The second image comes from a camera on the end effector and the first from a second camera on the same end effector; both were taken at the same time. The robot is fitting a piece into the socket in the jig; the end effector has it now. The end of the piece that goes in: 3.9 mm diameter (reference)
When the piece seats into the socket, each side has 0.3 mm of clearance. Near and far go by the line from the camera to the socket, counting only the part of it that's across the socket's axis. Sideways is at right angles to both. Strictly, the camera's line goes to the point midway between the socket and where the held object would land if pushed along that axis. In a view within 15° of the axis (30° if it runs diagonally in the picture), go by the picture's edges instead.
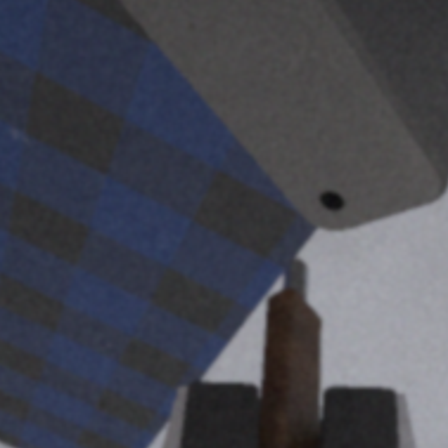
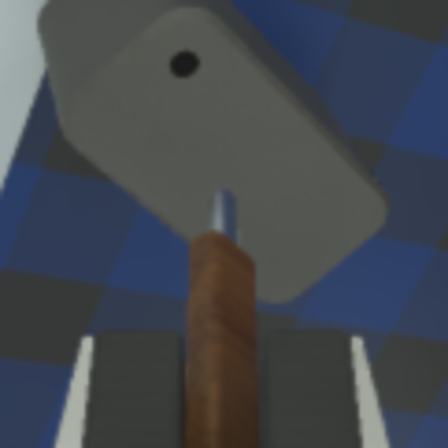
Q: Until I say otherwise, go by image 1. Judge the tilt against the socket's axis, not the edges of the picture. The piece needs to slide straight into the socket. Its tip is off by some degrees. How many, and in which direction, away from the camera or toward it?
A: 14 degrees, away from the camera.
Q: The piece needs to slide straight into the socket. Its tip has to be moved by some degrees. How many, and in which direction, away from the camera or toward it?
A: 14 degrees, toward the camera.
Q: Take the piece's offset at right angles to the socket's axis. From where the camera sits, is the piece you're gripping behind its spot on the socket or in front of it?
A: In front
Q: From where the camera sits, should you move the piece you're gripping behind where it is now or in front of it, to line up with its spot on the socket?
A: Behind
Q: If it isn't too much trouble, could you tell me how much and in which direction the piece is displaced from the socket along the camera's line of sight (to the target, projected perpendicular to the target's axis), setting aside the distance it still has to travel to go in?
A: 8.4 mm toward the camera
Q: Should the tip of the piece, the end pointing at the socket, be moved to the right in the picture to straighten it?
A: Yes
